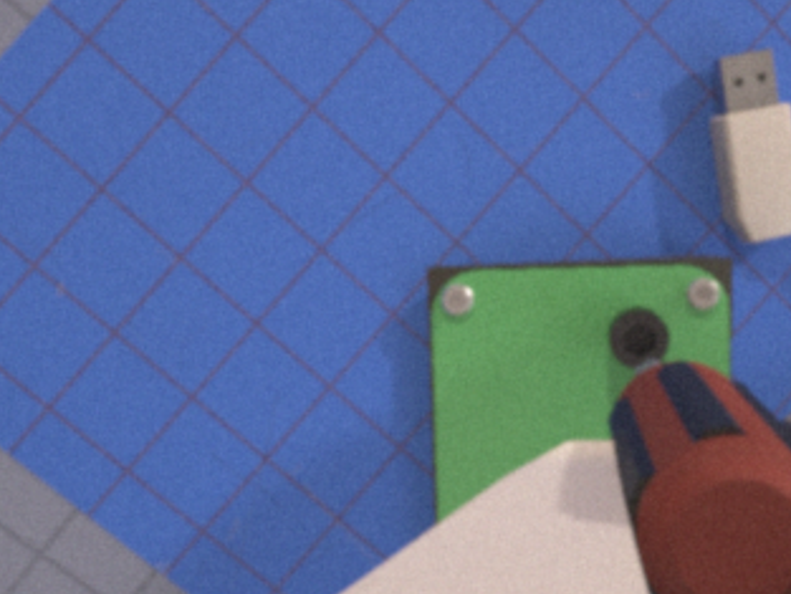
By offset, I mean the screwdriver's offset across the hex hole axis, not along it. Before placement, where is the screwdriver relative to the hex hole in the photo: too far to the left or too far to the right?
It's too far to the left.
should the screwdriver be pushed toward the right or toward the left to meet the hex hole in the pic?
toward the right
